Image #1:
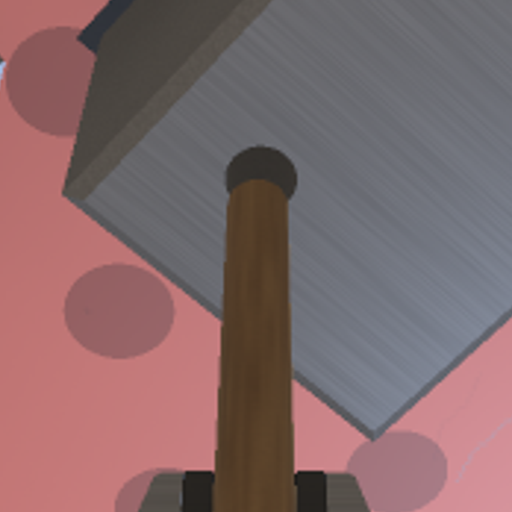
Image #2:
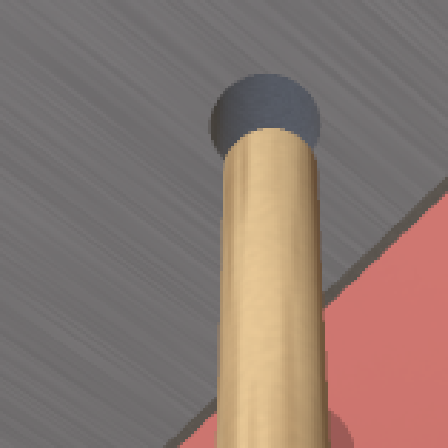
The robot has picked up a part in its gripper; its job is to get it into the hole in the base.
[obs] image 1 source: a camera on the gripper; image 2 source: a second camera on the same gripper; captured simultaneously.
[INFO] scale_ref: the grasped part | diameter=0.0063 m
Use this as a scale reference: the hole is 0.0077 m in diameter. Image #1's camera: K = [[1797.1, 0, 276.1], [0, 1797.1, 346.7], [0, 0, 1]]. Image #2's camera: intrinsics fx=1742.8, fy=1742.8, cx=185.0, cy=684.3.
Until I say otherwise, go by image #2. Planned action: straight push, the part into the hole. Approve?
Yes. It's lined up and straight, so push it straight in.
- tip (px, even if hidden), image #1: (257, 204)
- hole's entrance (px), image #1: (261, 179)
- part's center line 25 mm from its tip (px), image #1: (256, 318)
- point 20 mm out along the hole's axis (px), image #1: (259, 263)
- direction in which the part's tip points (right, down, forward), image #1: [0.00, -0.48, 0.88]
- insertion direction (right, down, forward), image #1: [0.00, -0.48, 0.88]
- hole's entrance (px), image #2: (265, 126)
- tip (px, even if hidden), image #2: (270, 166)
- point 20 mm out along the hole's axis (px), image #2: (267, 286)
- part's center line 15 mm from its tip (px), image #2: (271, 291)
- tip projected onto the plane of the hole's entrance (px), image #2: (269, 123)
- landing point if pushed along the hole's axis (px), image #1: (258, 181)

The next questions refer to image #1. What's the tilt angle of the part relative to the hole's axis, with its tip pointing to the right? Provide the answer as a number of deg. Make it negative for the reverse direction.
0
